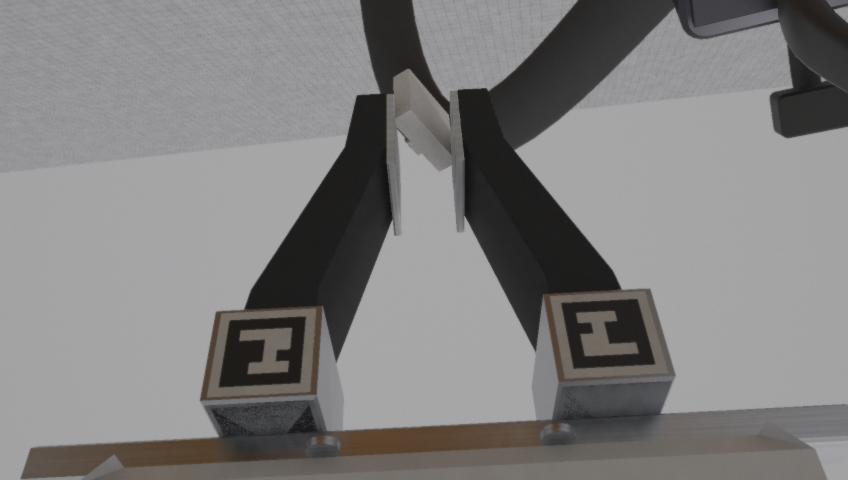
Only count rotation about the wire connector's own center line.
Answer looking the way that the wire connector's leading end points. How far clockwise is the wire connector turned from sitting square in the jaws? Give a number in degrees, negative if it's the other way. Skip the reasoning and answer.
-32
